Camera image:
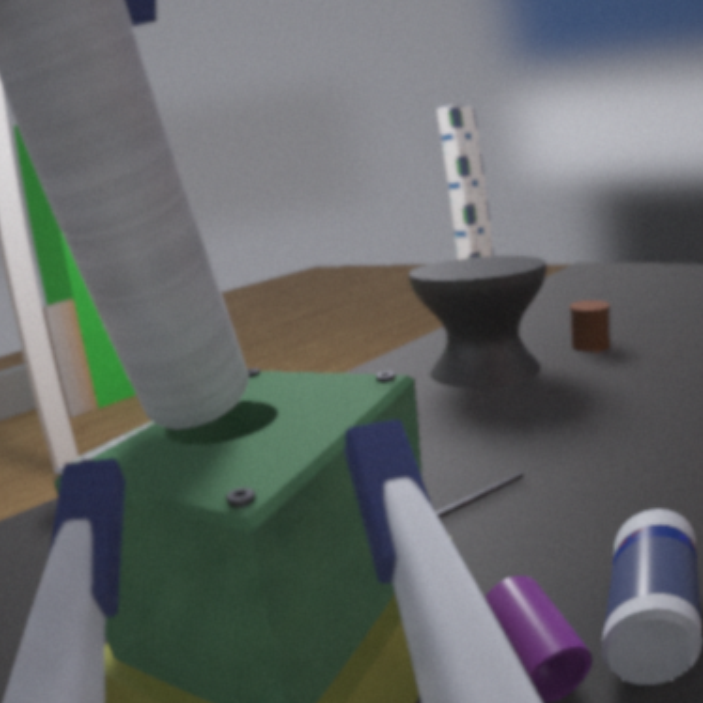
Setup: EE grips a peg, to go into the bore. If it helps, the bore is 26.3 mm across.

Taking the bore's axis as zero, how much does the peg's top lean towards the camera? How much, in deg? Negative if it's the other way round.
20
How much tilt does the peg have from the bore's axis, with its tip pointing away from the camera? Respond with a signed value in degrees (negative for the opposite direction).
20
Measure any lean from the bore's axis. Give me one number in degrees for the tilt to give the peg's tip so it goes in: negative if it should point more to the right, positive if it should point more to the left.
+9°
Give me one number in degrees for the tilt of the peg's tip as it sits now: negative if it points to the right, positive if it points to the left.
-9°
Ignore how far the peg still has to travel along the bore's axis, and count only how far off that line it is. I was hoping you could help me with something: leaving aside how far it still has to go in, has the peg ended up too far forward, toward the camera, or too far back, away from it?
back
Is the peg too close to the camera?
No.
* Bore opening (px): [221, 421]
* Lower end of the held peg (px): [195, 389]
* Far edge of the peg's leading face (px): [187, 360]
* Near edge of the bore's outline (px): [226, 441]
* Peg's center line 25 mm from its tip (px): [159, 300]
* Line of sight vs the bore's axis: 70°
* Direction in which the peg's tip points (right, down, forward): [0.26, 0.80, 0.55]
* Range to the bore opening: 13.9 cm
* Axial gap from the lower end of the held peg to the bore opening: 6.8 mm
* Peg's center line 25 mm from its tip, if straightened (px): [174, 284]
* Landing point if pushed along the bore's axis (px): [200, 416]
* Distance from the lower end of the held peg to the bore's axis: 7.4 mm
